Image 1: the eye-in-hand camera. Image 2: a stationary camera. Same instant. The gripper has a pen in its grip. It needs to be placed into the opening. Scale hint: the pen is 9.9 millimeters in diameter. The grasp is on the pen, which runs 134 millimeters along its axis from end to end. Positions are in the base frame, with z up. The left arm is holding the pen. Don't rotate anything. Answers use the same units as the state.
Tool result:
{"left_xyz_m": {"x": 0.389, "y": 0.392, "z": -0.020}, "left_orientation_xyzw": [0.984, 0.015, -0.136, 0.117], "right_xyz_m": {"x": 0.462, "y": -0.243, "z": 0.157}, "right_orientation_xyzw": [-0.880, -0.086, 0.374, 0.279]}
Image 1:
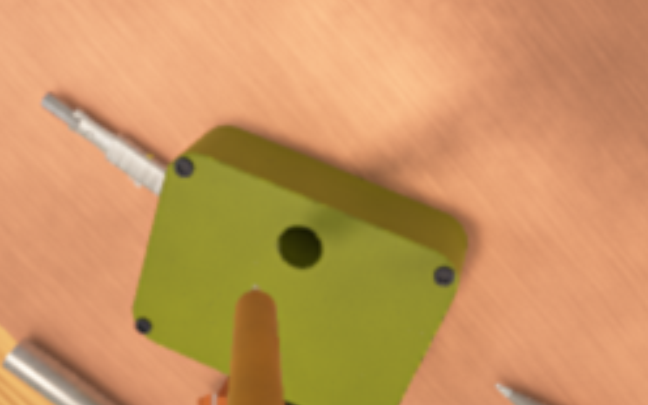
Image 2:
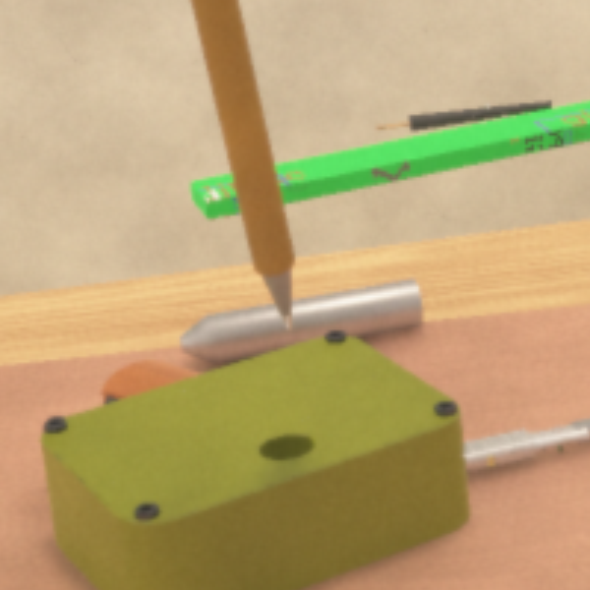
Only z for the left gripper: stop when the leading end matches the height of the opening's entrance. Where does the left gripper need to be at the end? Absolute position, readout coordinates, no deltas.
{"x": 0.389, "y": 0.392, "z": -0.049}

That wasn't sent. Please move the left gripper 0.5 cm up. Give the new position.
{"x": 0.389, "y": 0.392, "z": -0.015}
